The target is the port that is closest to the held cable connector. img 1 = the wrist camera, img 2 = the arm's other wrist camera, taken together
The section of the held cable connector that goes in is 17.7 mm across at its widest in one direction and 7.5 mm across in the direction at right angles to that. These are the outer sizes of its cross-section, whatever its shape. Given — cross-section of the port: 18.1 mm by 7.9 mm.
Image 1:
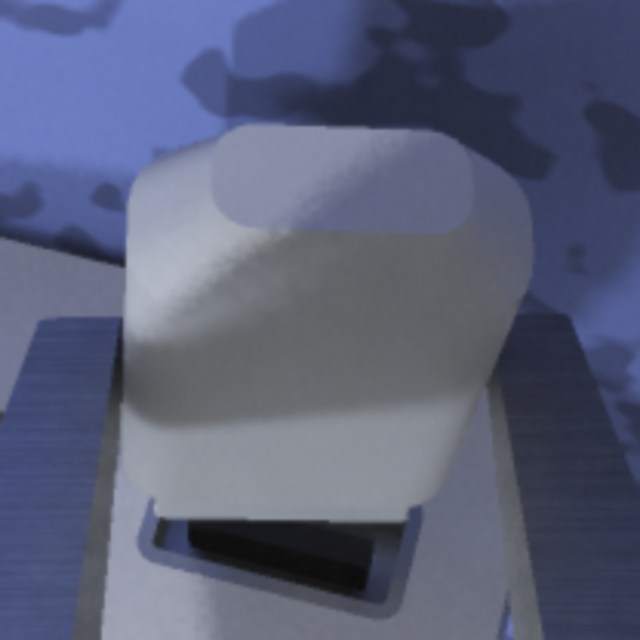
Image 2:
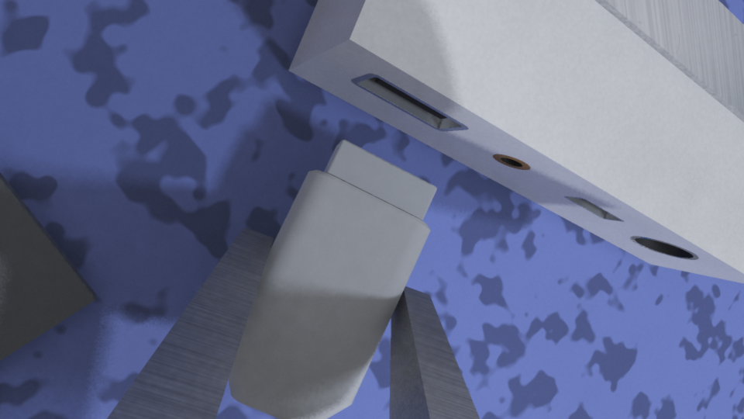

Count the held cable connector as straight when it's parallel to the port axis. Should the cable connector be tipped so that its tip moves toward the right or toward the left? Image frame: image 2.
Its tip should move toward the left.
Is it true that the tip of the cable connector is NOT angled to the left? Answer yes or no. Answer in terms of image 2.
yes
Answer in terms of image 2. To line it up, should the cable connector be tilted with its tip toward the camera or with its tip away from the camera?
Tilt it 2° with its tip toward the camera.
